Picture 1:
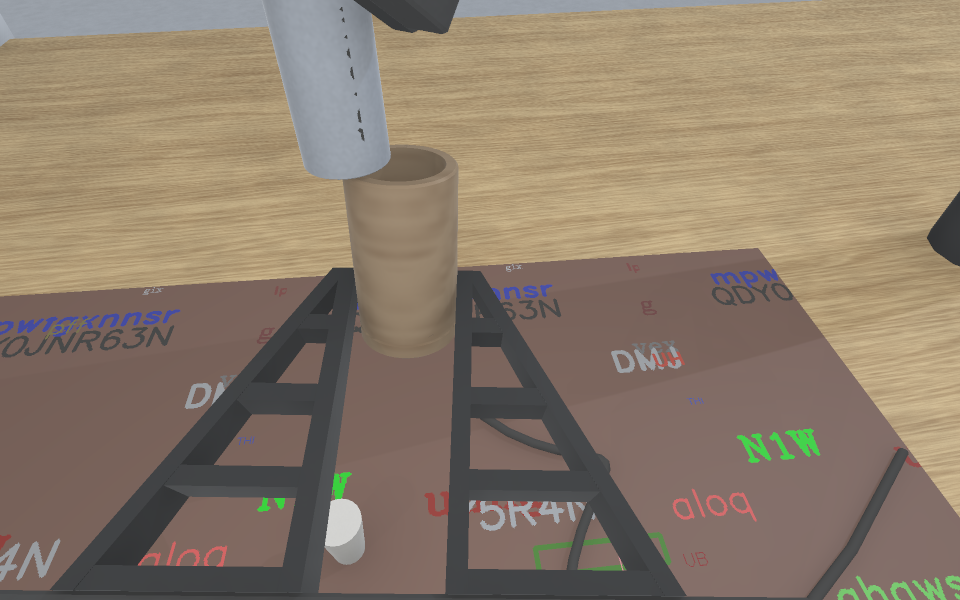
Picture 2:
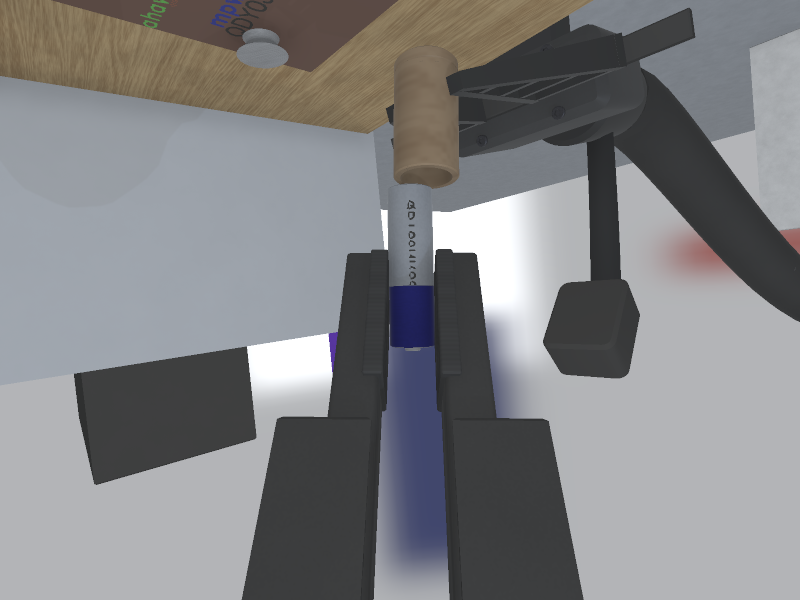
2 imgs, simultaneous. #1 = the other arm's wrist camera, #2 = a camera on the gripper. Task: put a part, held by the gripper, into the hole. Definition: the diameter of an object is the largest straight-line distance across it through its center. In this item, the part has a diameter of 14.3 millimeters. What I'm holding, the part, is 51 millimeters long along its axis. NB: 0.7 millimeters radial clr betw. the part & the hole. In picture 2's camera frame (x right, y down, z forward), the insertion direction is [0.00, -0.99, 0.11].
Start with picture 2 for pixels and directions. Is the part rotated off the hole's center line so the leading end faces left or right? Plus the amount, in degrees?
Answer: left, 1°

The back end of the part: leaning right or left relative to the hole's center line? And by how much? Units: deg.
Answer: right, 1°

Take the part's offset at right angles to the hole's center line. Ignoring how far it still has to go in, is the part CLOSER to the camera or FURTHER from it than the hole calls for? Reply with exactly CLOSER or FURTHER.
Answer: FURTHER

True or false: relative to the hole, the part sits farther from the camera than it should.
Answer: True

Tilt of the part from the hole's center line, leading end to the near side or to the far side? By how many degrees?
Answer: near side, 6°

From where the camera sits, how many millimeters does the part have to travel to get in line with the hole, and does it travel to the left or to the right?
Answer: 5.2 mm, to the right

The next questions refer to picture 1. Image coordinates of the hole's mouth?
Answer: (400, 163)

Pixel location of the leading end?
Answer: (348, 161)

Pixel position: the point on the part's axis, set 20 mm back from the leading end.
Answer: (322, 30)

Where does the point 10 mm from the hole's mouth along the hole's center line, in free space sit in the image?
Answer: (397, 103)

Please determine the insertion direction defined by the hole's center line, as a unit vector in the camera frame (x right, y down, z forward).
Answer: [-0.03, 0.82, 0.58]

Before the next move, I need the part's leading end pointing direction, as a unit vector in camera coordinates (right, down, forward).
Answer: [0.02, 0.76, 0.65]

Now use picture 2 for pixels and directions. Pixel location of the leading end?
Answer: (409, 188)

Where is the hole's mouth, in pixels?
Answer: (426, 177)

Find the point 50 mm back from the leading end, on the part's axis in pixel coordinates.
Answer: (412, 346)

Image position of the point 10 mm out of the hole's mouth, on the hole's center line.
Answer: (426, 210)

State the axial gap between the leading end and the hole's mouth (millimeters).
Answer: 0.8 mm

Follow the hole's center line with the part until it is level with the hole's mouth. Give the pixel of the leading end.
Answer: (409, 186)

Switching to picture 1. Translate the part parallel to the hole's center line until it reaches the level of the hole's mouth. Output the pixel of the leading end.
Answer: (348, 165)

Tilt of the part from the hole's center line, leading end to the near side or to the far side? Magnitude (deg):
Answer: far side, 5°

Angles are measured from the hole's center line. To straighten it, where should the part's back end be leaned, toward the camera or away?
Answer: It should be leaned away from the camera.
